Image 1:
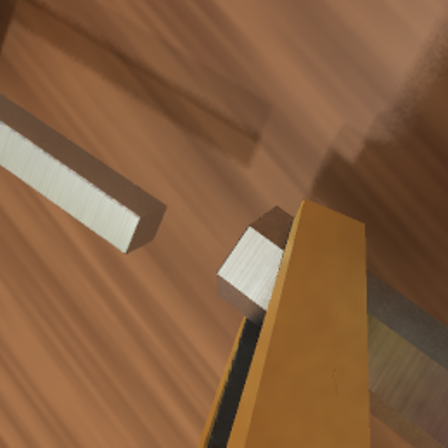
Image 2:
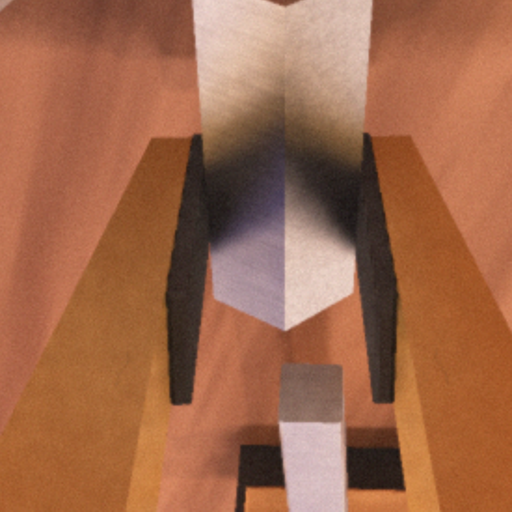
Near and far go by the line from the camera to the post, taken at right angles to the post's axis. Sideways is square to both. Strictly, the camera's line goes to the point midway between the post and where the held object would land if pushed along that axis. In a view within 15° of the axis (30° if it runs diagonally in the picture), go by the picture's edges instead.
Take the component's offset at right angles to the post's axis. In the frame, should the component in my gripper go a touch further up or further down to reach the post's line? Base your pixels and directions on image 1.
down
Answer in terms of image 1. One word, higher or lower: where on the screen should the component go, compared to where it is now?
lower
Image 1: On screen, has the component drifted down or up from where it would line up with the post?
Up
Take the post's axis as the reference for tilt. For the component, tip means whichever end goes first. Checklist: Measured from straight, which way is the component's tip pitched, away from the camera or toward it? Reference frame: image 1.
The tip is pitched 2° toward the camera.
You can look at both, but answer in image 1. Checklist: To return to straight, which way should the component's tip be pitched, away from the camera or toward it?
The tip should be pitched 2° away from the camera.
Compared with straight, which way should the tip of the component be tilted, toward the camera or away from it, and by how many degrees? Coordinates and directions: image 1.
Away from the camera, 2°
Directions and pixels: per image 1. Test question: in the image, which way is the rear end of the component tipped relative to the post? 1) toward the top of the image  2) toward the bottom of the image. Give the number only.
2
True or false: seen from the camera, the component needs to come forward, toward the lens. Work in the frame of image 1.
True
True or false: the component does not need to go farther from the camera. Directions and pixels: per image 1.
True
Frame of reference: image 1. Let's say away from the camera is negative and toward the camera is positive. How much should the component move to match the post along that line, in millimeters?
+3.4 mm
